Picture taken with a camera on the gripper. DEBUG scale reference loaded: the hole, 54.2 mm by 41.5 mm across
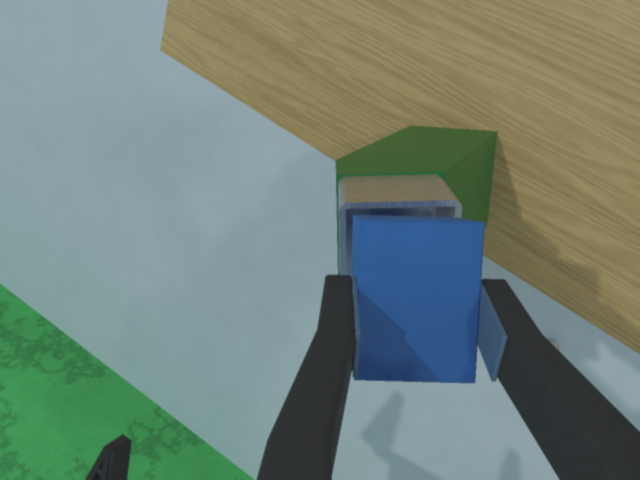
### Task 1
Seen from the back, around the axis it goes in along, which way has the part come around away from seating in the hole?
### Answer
Clockwise

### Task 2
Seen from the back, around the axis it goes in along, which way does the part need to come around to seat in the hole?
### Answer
Counterclockwise

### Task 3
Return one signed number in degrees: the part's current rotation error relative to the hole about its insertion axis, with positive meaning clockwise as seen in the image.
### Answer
3.1

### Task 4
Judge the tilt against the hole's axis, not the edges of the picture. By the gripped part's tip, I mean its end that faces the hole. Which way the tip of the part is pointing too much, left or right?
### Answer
It points too much to the left.

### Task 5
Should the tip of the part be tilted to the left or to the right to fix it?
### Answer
The tip should be tilted to the right.

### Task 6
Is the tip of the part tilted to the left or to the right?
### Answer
The tip is tilted to the left.

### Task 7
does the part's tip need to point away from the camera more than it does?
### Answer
no

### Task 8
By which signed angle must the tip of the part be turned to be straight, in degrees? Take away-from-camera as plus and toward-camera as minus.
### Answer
-16.6°
